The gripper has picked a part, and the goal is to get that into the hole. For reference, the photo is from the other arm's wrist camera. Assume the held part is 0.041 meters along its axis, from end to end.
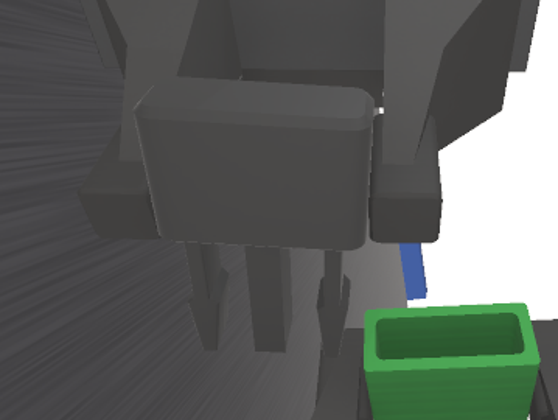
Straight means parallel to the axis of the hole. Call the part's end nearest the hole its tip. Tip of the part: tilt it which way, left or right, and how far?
9° to the right
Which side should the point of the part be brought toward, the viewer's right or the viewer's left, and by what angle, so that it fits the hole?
The viewer's right, 9°
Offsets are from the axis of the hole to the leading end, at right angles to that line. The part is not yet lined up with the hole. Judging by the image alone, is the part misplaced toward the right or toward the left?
Toward the left
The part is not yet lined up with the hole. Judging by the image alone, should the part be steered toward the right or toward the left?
Toward the right
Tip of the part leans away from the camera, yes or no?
No
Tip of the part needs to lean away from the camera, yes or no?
Yes
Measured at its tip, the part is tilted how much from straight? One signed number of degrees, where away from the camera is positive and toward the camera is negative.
-7°
